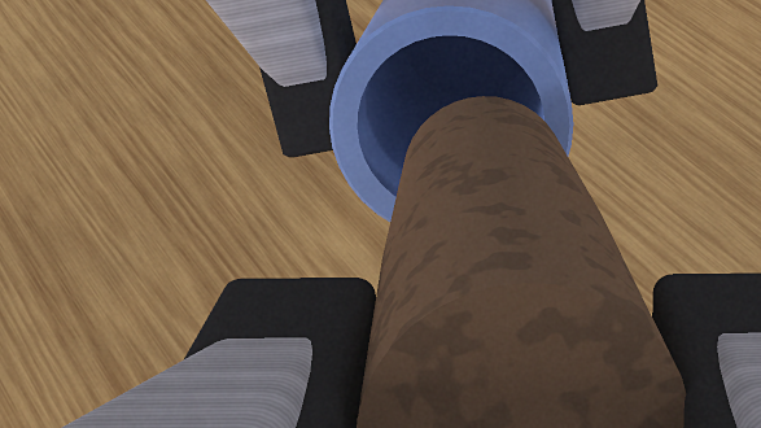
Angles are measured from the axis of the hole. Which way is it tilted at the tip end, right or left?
left
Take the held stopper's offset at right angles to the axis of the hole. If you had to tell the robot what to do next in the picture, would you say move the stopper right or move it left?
I'd say move it left.
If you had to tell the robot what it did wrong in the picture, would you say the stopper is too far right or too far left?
I'd say it's too far right.
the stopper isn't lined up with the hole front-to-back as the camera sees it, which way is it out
back, away from the camera
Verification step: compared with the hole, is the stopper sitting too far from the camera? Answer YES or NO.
YES
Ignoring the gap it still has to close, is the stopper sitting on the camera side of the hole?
No
